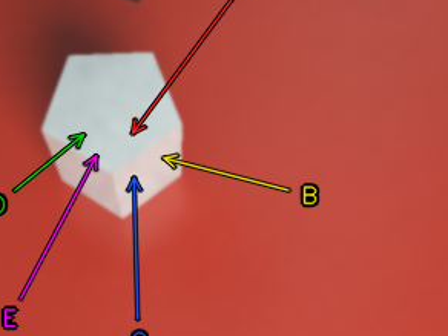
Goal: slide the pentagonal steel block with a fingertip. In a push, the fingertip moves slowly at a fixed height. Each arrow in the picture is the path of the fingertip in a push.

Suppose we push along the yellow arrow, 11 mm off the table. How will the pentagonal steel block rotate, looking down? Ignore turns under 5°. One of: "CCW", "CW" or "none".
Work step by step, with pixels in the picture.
The push goes from (288, 190) to (164, 158).
In the picture, it goes mostly left.
The center of mass is at (116, 134). Projected to the push's height, it's at (119, 146).
The push's line passes through the center of mass.
Pushing left, through the center of mass, slides it with almost no turn.
Answer: none
